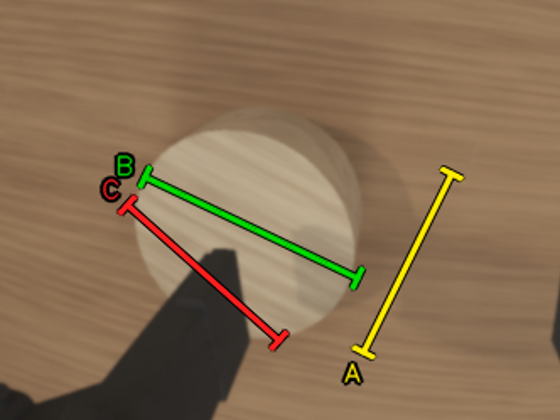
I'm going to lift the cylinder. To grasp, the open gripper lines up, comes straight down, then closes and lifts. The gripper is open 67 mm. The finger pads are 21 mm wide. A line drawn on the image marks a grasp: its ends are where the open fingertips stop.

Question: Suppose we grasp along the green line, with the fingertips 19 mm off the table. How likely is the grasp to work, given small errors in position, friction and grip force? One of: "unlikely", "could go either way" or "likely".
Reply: likely
